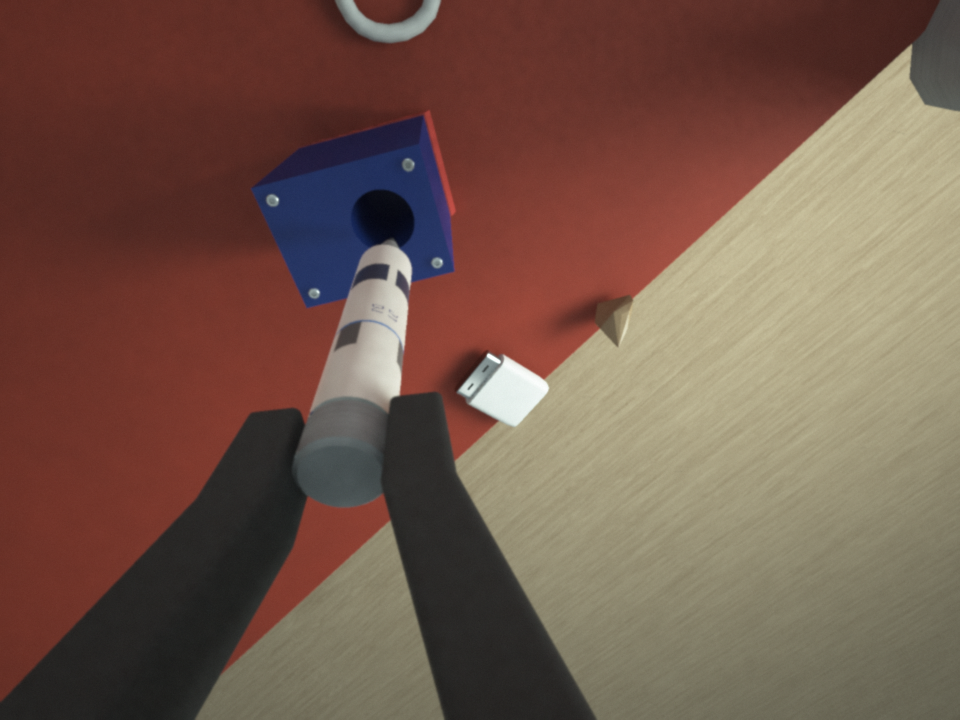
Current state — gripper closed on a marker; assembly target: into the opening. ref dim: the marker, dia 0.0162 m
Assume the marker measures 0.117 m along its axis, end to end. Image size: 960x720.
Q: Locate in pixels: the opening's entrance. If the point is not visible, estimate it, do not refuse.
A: (383, 221)
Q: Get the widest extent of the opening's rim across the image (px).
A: 65 px
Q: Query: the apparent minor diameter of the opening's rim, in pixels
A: 60 px
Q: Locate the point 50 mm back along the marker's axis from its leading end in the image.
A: (378, 301)
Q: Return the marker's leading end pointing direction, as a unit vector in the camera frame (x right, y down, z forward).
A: [-0.07, -0.53, 0.84]
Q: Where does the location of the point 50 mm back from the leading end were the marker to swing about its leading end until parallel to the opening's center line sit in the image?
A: (378, 301)
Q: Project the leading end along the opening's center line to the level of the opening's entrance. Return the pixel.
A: (393, 233)
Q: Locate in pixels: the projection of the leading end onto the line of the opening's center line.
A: (381, 227)
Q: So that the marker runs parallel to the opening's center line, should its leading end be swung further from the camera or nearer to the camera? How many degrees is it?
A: 0°
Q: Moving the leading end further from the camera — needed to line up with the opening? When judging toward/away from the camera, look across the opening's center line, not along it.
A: no
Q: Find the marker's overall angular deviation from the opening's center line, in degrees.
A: 0°
